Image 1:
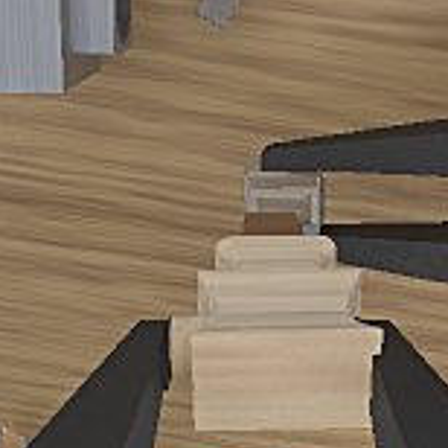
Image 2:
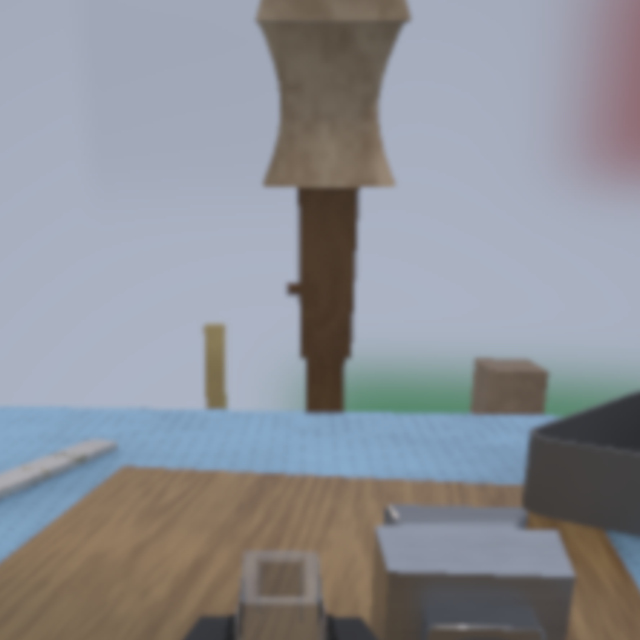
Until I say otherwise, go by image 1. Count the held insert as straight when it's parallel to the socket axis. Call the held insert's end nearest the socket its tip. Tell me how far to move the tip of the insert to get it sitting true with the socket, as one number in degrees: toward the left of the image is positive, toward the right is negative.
-2°
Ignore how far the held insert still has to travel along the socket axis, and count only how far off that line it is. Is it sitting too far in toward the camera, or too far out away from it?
Too far in toward the camera
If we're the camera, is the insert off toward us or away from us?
toward us
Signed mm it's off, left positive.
3.6 mm
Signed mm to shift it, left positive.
-3.6 mm
